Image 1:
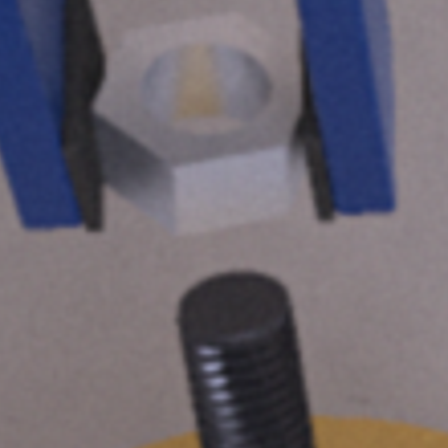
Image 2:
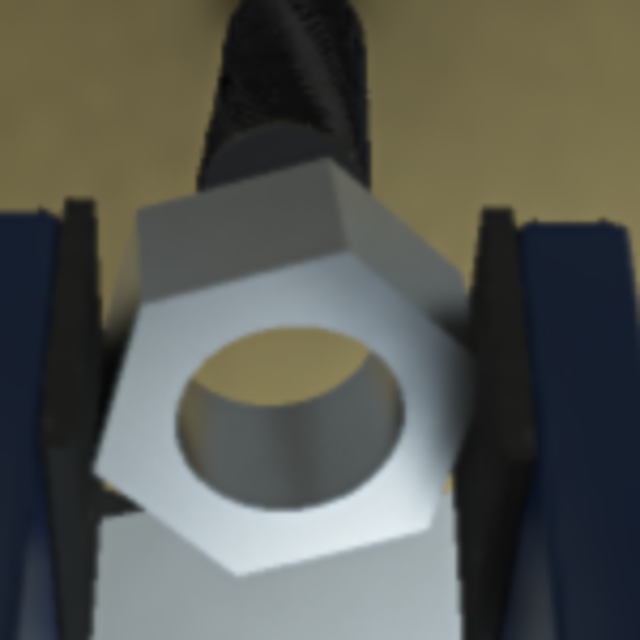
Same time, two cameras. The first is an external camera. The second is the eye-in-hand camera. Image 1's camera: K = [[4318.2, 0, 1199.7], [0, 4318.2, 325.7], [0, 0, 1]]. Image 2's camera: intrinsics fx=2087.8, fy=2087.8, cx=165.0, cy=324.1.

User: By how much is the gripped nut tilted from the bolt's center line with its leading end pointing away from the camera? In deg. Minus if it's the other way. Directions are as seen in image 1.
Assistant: 11
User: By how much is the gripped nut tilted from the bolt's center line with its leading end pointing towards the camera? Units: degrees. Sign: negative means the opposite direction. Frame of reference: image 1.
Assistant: -11
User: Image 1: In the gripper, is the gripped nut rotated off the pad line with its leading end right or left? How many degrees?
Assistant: left, 5 degrees
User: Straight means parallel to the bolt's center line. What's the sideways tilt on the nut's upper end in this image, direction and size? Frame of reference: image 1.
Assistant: Right, 5°
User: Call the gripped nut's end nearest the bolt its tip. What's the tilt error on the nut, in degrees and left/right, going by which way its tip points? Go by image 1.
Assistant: 5° left
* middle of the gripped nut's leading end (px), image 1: (208, 159)
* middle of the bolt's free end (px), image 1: (233, 303)
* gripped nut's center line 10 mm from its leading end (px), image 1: (205, 89)
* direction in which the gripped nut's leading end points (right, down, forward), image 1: [-0.14, 0.66, 0.74]
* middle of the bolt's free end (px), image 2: (282, 208)
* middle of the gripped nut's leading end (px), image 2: (274, 318)
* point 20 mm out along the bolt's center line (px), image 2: (272, 327)
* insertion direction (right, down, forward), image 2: [0.08, -0.39, 0.92]
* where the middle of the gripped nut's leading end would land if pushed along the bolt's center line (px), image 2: (283, 209)
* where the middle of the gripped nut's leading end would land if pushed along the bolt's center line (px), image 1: (233, 303)
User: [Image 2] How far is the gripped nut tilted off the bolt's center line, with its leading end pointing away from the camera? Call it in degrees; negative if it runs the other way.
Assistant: -10
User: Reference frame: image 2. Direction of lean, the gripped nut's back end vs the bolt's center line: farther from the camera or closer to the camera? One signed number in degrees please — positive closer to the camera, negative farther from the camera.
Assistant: -10
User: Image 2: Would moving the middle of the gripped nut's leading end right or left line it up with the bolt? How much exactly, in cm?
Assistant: 0.00 cm
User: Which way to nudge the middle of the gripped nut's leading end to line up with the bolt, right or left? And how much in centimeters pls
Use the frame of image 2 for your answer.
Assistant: 0.00 cm
